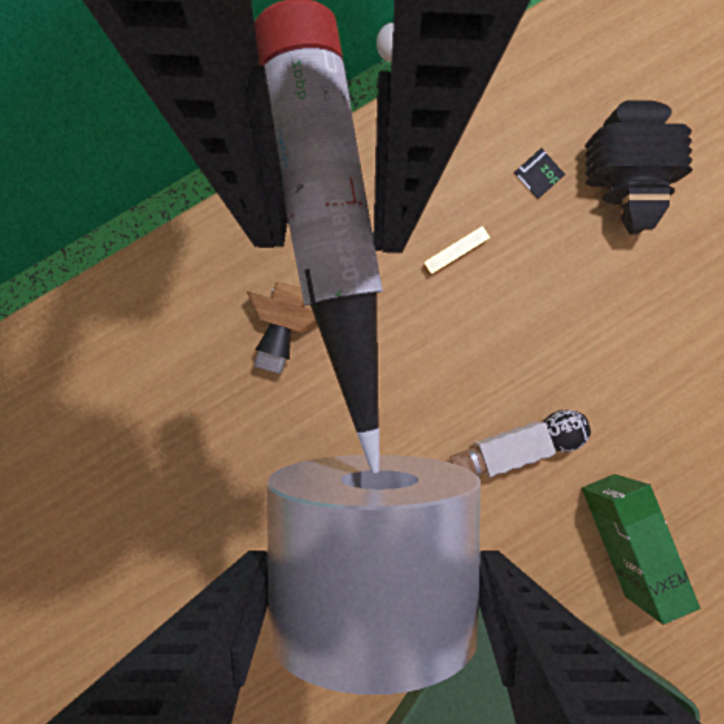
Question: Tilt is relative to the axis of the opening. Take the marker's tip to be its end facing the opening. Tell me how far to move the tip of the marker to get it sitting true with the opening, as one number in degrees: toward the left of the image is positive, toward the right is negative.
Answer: 10°
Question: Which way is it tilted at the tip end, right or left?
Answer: right
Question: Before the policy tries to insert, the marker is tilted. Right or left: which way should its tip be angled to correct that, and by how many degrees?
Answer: Left, 10 degrees
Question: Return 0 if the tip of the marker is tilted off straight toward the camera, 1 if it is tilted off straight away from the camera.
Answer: 1
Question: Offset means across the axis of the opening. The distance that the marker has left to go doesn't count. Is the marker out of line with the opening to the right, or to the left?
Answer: left
